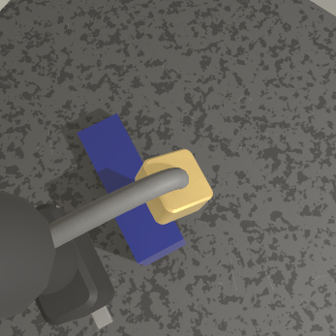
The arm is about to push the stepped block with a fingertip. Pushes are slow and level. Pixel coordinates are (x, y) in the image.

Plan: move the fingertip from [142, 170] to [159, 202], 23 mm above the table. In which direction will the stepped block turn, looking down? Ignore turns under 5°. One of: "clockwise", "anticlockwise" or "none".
clockwise
